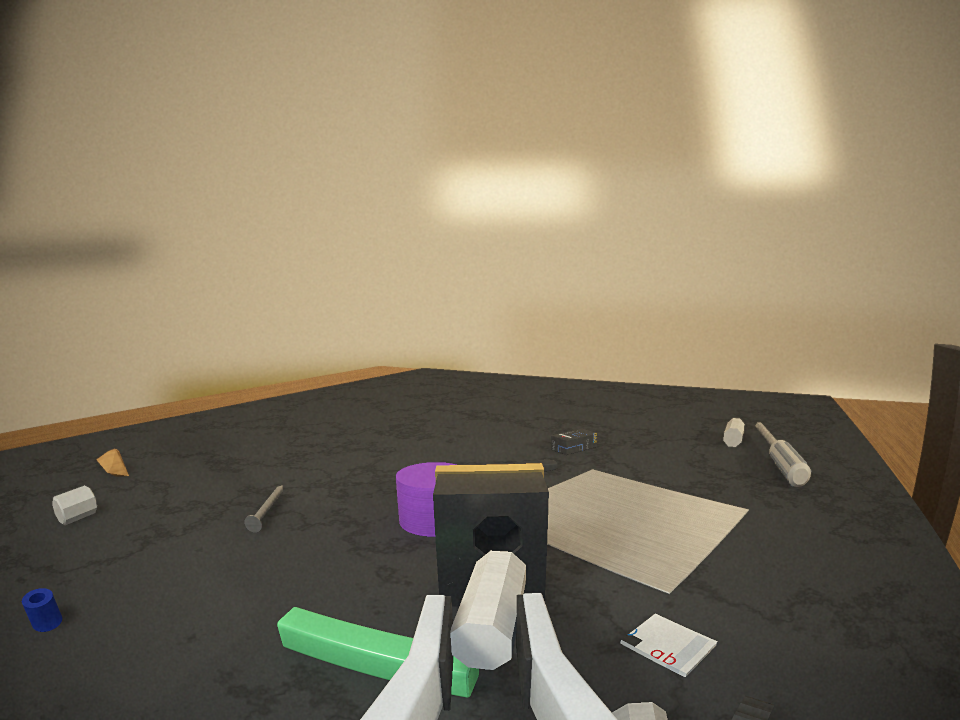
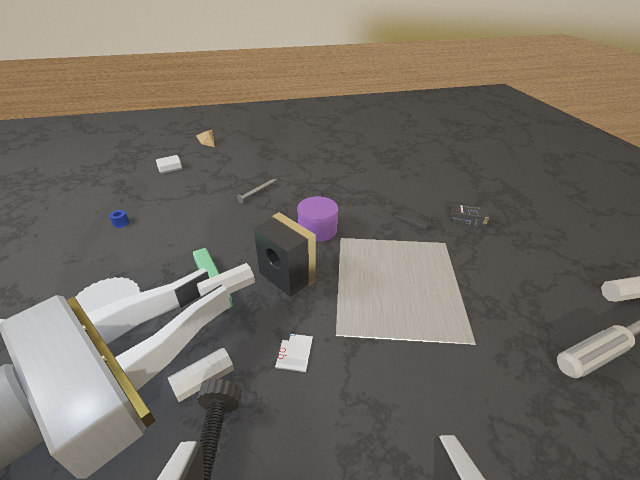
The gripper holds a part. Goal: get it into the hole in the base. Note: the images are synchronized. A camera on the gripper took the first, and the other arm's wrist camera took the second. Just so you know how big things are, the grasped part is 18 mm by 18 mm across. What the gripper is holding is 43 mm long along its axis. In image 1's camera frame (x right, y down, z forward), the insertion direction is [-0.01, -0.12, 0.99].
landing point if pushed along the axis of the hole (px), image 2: (273, 258)
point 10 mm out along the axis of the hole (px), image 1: (498, 549)
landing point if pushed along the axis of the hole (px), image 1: (498, 538)
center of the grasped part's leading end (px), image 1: (501, 572)
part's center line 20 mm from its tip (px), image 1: (492, 603)
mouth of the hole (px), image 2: (273, 258)
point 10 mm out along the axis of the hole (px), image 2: (264, 263)
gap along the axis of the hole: 26.5 mm
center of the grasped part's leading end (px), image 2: (249, 273)
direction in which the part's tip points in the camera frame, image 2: [0.82, -0.35, 0.45]
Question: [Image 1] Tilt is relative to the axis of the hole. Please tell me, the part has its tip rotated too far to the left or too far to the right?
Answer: Too far to the right.
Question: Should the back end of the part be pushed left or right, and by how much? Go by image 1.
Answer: Right, 11°
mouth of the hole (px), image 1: (497, 538)
